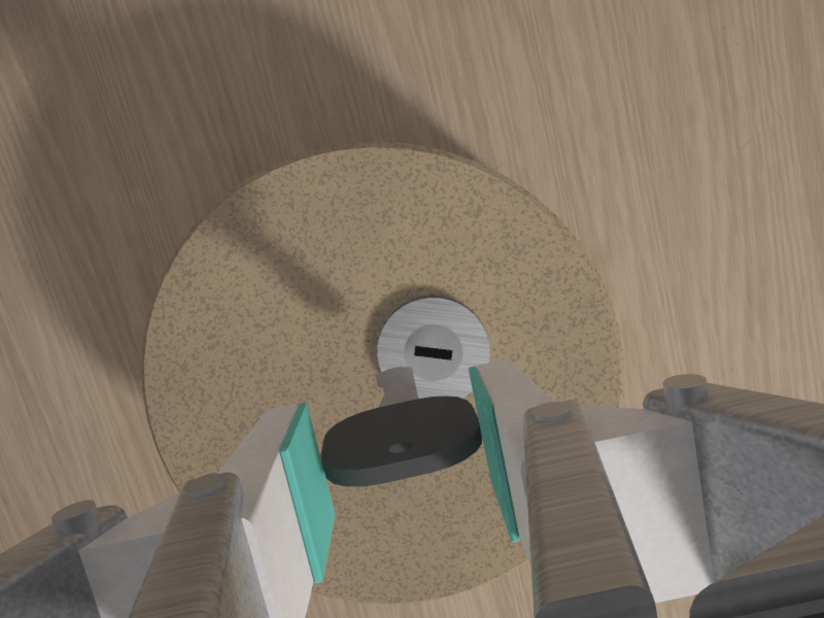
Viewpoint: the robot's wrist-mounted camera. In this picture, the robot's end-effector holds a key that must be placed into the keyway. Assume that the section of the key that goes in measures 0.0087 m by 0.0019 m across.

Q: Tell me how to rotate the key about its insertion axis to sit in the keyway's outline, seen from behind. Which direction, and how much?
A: Clockwise, 19 degrees

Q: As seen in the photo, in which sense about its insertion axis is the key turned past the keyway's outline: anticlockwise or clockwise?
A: anticlockwise

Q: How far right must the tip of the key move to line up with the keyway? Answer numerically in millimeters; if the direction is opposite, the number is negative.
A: 9

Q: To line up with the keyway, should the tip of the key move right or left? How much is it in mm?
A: Right, 9 mm

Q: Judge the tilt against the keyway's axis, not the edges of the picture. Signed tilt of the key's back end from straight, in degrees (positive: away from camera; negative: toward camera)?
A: -2°

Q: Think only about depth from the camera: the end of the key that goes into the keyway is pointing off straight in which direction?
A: Away from the camera

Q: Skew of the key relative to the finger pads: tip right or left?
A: Left

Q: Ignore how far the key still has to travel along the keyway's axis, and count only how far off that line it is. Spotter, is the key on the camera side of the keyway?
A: No

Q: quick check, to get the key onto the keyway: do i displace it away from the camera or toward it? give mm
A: toward the camera, 2 mm

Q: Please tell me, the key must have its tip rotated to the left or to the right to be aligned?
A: To the right.

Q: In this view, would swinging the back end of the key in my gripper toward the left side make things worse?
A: No
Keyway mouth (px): (433, 352)
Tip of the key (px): (393, 371)
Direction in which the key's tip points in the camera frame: [-0.06, -0.18, 0.98]
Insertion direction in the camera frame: [0.04, -0.21, 0.98]
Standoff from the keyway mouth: 11 mm
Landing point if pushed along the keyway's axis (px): (396, 358)
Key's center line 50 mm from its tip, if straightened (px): (373, 467)
